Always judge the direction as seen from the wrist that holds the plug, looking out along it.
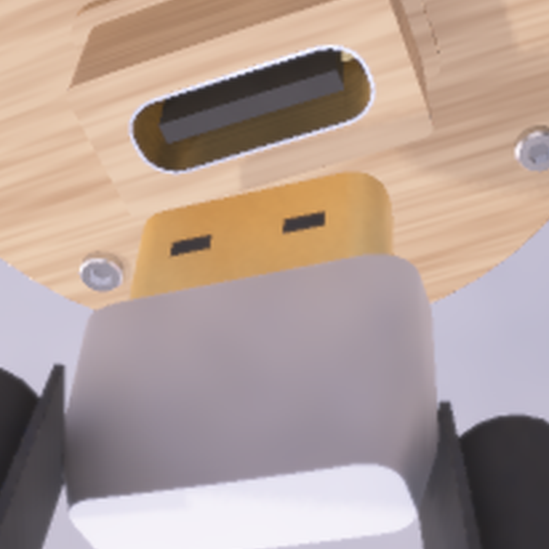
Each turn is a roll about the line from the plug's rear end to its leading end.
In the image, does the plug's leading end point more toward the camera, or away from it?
away
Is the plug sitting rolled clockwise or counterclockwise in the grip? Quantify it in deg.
23° counterclockwise
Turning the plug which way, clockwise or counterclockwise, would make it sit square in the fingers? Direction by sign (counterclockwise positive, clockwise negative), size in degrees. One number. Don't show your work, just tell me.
-23
